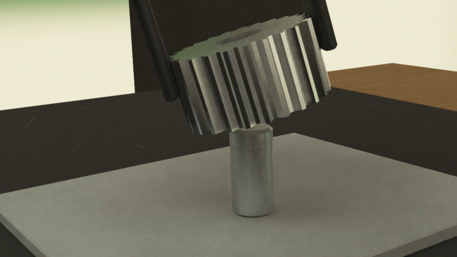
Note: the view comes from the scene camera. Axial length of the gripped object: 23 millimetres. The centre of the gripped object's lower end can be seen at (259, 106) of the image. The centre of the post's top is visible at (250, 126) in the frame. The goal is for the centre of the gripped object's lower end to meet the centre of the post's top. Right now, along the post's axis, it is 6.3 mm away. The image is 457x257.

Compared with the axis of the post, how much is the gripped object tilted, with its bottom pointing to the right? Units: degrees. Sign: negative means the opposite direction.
+15.1

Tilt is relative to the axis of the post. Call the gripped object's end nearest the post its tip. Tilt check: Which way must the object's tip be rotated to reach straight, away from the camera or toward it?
The tip must be rotated 2.0° toward the camera.
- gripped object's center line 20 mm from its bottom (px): (241, 46)
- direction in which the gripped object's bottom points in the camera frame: [0.29, 0.92, 0.24]
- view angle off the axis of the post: 76.9 degrees
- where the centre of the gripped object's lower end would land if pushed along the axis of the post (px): (259, 125)
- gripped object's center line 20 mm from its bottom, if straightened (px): (258, 43)
